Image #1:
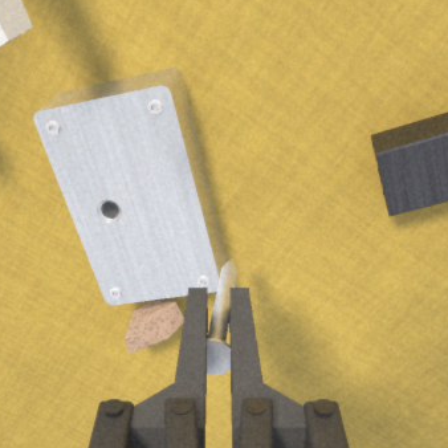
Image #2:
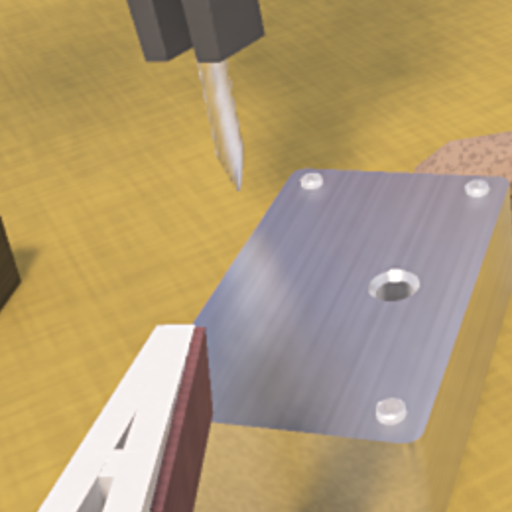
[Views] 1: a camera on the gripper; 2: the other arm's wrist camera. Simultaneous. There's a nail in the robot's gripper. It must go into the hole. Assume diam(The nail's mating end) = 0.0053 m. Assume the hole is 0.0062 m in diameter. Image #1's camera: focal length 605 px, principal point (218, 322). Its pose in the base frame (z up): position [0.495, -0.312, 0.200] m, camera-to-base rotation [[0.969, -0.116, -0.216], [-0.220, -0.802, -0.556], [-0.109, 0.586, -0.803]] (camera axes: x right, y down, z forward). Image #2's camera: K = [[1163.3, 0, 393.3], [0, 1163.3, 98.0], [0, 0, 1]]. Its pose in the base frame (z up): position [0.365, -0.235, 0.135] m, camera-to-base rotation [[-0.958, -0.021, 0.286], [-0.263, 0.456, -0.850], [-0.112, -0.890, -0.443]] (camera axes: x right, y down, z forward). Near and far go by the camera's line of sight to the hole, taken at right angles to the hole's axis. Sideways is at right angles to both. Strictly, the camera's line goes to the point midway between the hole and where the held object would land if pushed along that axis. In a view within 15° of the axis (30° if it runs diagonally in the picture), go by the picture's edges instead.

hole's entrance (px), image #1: (109, 211)
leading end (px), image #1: (231, 259)
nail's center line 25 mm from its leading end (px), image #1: (223, 300)
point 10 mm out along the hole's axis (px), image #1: (101, 225)
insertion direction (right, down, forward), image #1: [0.11, -0.59, 0.80]
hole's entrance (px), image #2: (393, 285)
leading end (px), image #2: (238, 190)
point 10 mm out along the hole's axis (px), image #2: (387, 235)
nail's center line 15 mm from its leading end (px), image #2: (224, 121)
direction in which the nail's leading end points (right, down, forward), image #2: [0.11, 0.89, 0.45]
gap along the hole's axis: 2.8 mm
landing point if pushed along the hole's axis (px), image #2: (240, 202)
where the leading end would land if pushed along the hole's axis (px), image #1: (232, 255)
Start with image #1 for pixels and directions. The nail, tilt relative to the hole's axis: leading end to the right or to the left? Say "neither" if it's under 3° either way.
neither
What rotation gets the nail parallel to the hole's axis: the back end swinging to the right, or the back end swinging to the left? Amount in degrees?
0.2° right
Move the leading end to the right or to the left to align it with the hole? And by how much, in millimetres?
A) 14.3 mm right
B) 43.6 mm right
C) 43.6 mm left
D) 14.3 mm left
C
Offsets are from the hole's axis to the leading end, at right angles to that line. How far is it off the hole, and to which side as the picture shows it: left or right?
43.6 mm to the right
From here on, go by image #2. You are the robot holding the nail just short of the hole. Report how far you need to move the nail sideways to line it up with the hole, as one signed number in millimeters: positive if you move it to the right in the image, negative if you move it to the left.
+24.5 mm
